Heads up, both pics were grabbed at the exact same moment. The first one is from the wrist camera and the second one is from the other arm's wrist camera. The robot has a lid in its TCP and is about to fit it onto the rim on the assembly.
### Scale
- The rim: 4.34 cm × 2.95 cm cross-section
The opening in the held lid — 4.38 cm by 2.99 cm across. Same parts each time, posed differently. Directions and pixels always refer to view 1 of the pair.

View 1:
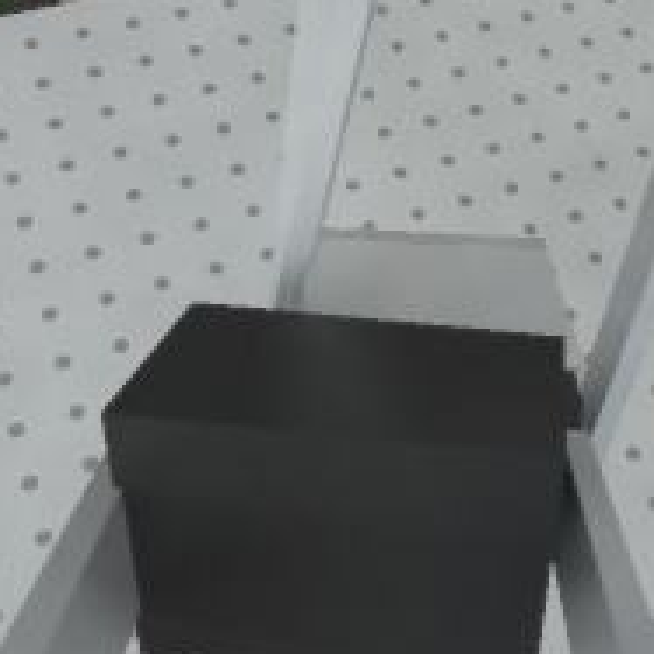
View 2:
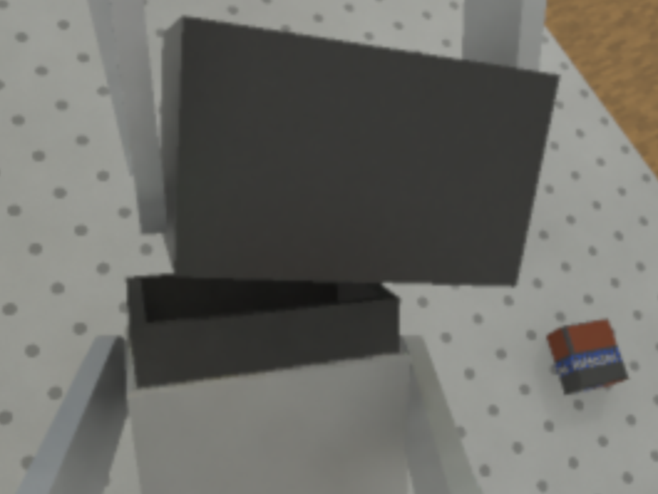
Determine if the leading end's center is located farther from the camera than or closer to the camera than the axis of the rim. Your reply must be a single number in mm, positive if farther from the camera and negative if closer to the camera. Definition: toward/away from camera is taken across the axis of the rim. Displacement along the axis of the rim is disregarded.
-14.2
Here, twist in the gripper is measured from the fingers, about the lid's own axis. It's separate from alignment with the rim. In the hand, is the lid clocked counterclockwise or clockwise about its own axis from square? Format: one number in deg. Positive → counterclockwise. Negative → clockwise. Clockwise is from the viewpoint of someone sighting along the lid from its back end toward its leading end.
0
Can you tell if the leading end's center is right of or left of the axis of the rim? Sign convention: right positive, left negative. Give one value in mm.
-8.6
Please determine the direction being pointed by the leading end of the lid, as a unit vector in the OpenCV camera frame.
[0.05, -0.51, 0.86]

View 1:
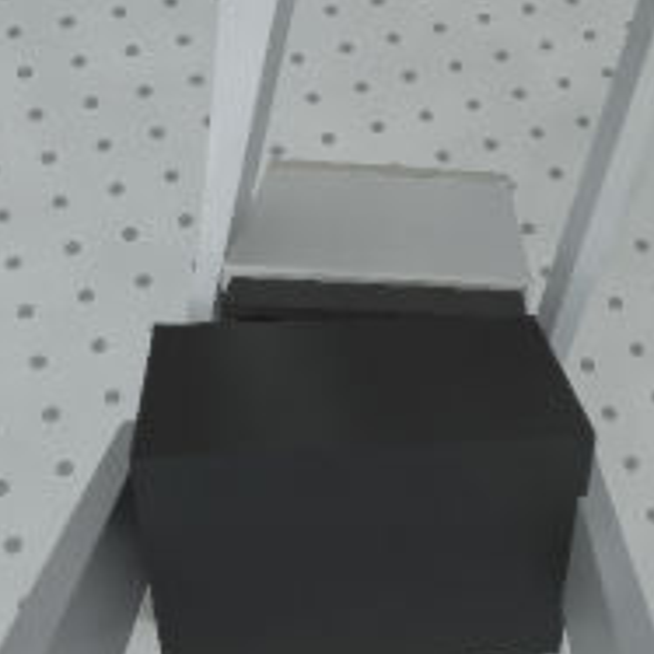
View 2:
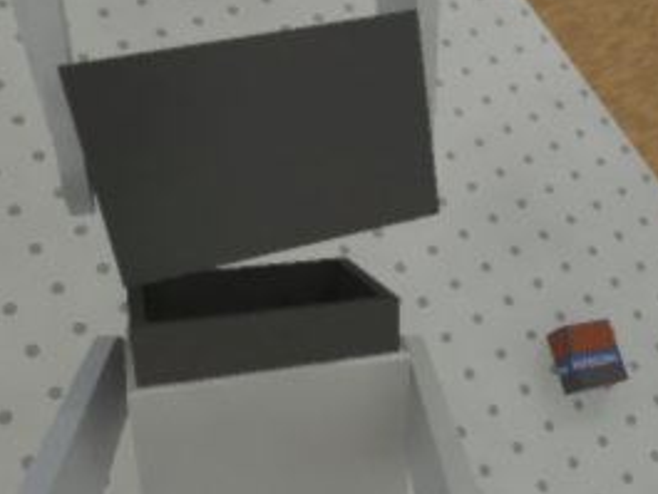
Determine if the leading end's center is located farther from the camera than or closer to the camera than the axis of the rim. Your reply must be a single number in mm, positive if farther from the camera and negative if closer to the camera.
-0.9
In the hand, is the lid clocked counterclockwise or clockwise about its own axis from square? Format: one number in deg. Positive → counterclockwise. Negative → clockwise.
0
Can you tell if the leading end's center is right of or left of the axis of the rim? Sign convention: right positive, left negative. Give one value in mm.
-2.7
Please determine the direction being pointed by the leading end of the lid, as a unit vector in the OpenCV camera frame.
[-0.21, -0.55, 0.80]

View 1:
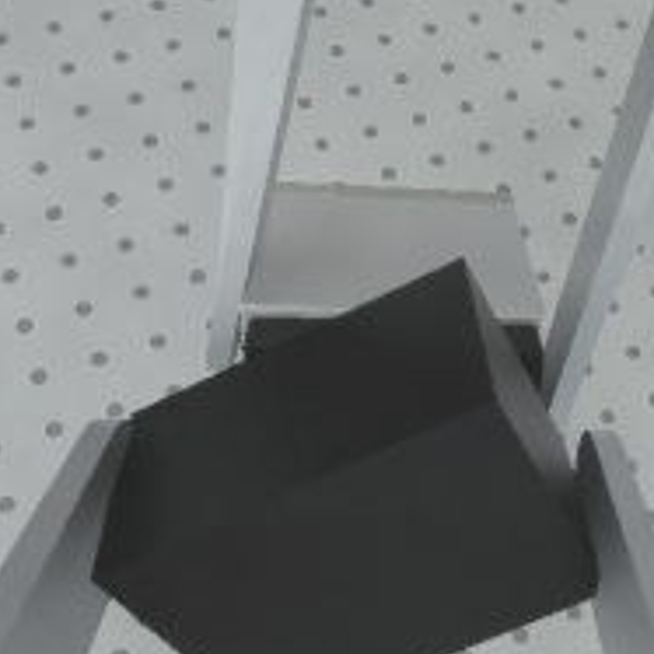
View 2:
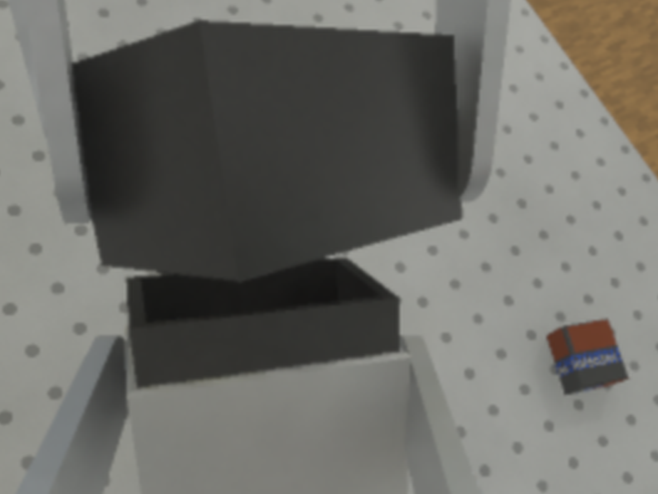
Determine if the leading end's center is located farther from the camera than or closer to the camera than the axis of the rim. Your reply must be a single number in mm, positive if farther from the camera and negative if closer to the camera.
-7.6
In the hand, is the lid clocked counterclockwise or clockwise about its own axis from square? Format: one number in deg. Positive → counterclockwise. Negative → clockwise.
+29
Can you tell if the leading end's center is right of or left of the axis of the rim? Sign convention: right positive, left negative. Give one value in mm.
-5.1
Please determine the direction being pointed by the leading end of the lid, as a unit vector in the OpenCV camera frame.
[-0.15, -0.63, 0.76]

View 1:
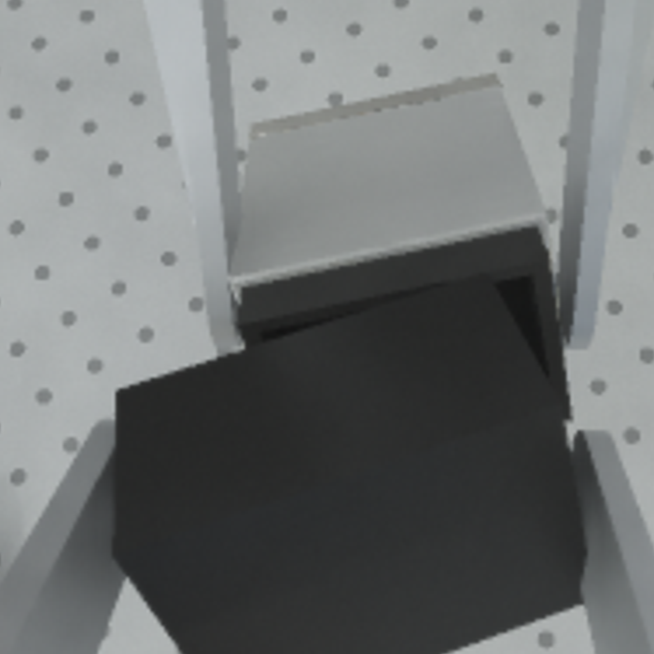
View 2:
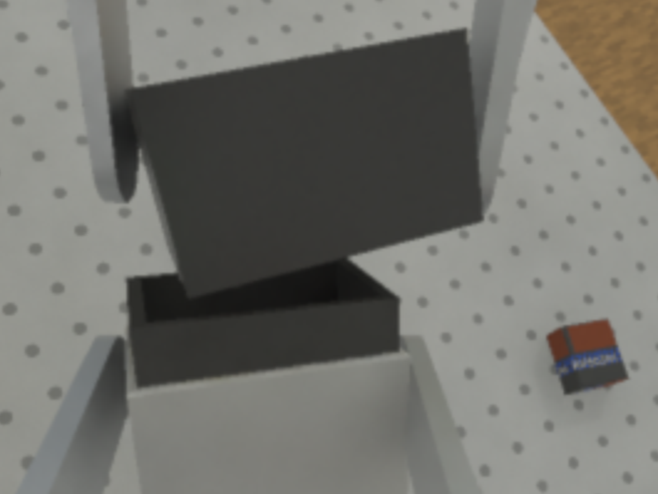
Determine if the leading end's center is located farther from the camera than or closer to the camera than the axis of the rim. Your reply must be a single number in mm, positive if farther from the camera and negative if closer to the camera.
+2.1
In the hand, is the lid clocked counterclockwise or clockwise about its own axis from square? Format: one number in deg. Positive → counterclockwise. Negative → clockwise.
+16
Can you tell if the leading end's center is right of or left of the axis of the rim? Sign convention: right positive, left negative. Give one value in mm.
-10.7
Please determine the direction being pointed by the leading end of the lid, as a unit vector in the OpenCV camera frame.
[-0.29, -0.61, 0.73]
